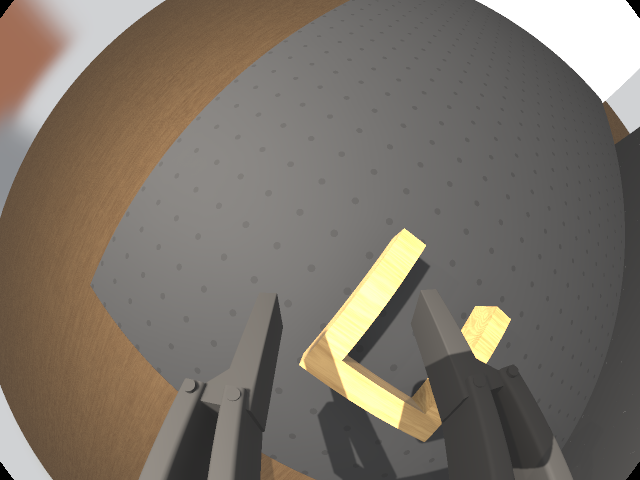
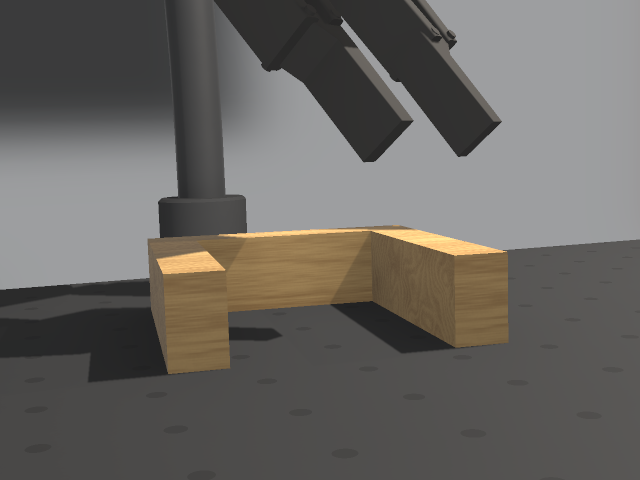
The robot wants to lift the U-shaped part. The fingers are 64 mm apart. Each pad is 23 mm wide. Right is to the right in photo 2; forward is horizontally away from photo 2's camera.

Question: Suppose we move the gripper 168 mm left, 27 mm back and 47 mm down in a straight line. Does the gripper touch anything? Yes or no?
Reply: Yes
